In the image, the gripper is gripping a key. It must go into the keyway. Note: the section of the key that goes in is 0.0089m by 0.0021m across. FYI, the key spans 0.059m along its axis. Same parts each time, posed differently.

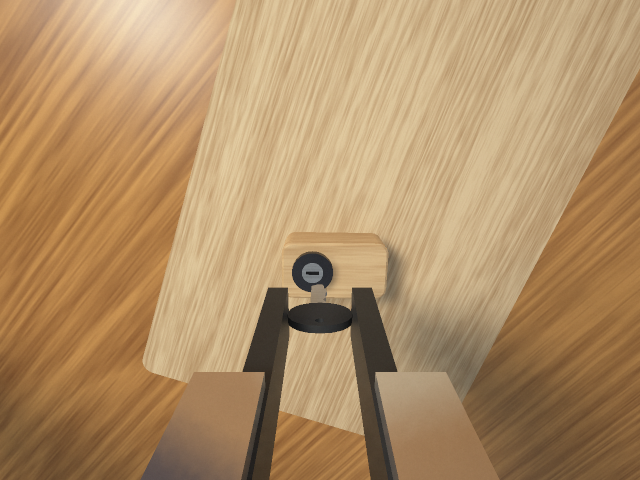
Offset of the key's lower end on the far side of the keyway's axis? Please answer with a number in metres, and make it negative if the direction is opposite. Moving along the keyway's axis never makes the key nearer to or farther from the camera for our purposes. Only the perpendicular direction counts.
-0.0115
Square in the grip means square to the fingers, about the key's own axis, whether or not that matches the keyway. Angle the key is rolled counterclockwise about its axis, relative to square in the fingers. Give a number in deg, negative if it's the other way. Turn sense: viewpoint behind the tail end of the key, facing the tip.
0
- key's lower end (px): x=319, y=286
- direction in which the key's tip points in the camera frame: [0.00, -0.15, 0.99]

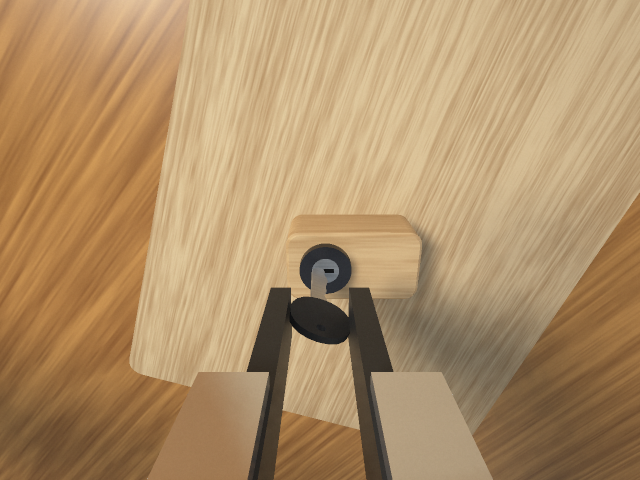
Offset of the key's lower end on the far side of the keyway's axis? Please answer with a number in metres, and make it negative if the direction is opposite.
-0.0025
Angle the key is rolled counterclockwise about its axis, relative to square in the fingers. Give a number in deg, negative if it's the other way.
-19
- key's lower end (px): x=320, y=270
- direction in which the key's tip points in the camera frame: [0.00, -0.37, 0.93]
